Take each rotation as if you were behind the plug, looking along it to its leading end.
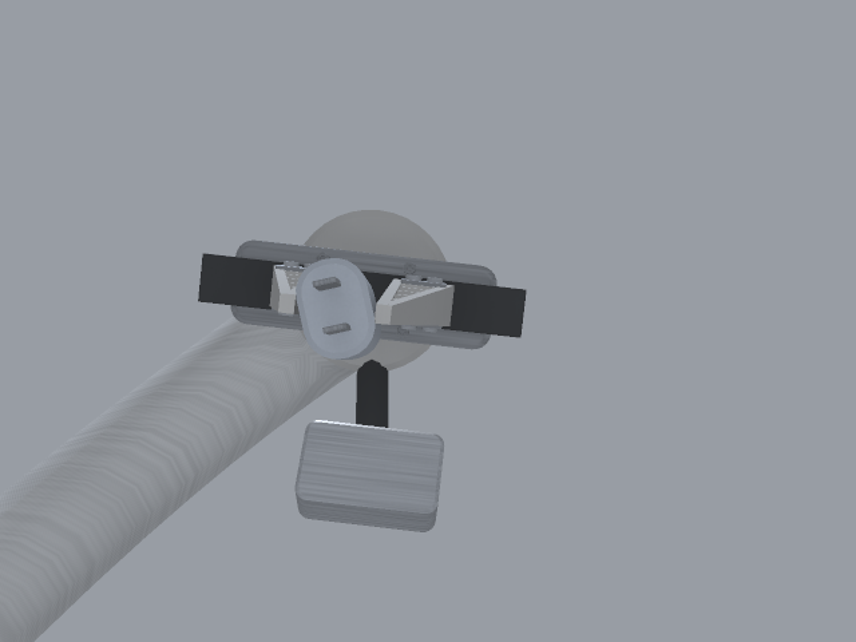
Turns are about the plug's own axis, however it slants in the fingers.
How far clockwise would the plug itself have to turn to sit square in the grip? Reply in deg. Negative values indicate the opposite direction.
-19
